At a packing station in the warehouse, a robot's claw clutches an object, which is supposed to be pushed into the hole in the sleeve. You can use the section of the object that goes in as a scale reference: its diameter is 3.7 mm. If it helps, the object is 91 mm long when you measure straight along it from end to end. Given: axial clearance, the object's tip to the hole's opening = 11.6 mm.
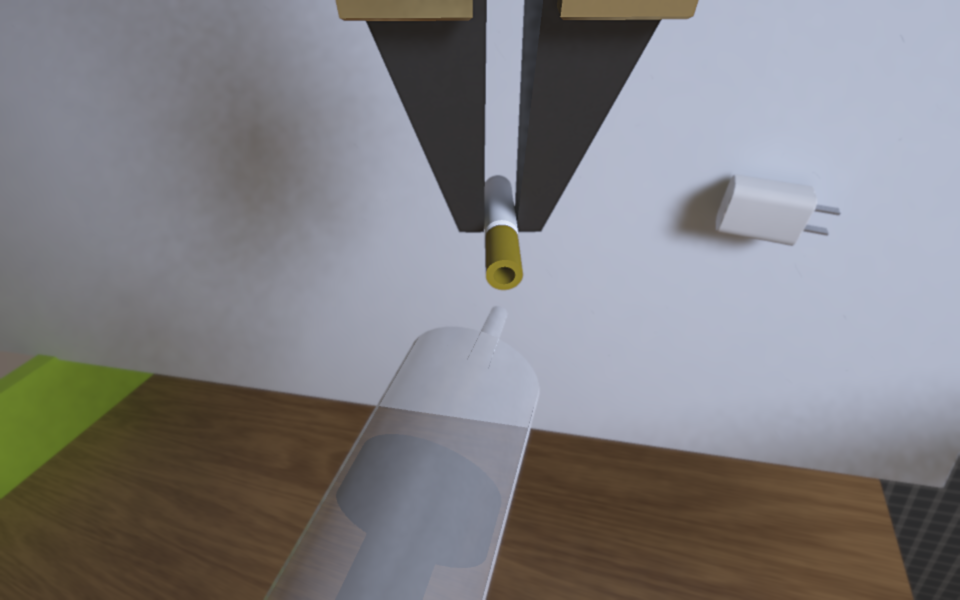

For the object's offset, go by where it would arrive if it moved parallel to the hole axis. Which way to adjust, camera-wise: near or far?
Far.
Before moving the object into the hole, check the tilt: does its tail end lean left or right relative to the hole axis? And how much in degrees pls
17.8 degrees left
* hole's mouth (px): [504, 275]
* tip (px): [499, 312]
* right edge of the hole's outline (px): [515, 274]
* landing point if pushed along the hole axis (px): [496, 273]
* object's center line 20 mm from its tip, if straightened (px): [504, 405]
